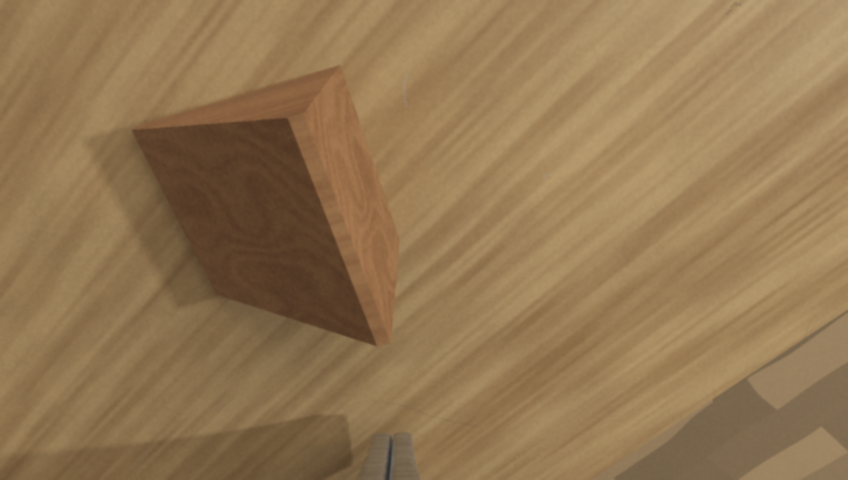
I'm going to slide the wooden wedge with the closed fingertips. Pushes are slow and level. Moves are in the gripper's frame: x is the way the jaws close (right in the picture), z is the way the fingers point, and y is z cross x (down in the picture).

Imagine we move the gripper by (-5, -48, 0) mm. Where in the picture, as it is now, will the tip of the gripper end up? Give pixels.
(346, 255)

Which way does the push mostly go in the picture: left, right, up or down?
up

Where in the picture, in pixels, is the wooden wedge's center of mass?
(288, 202)

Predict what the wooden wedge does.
It slides, and turns counterclockwise by about 15° (seen from above).
